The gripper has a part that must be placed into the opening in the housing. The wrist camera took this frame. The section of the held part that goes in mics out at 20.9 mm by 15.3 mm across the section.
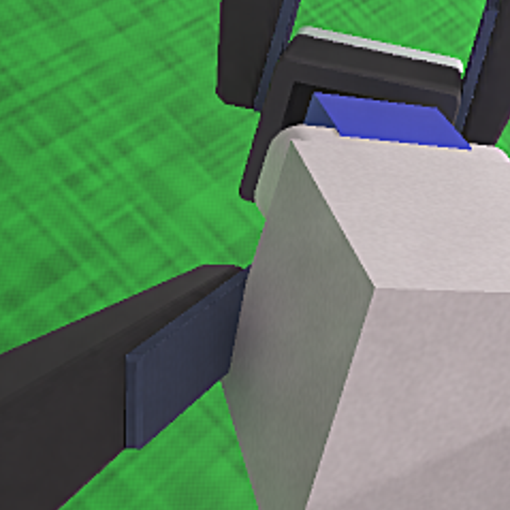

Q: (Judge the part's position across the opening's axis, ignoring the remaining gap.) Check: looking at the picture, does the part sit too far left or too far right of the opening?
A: Too far right
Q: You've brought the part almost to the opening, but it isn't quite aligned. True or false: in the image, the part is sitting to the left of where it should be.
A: False
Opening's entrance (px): [351, 146]
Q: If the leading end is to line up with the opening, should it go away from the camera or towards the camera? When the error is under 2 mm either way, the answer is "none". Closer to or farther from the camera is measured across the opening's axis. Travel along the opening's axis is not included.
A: Away
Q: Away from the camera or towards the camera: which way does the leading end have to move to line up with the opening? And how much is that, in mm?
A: 2.8 mm away
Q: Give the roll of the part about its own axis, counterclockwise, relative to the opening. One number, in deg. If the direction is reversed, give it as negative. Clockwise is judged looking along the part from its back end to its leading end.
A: -1
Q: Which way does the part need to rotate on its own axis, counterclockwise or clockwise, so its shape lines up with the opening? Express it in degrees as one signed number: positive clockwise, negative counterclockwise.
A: -1
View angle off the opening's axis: 18°
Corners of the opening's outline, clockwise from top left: [294, 81], [436, 110], [407, 209], [264, 183]
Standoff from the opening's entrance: 4.8 mm
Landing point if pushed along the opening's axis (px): [364, 132]
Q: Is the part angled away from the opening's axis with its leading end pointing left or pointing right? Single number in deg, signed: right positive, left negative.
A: -19
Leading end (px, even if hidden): [361, 141]
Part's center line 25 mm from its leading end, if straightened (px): [346, 191]
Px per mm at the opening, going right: 6.1
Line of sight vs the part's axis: 26°
